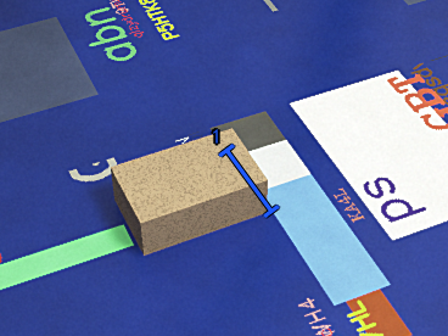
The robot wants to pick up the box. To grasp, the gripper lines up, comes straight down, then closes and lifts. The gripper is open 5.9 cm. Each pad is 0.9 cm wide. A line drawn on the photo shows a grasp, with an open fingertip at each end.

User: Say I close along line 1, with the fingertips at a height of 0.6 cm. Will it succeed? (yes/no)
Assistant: yes
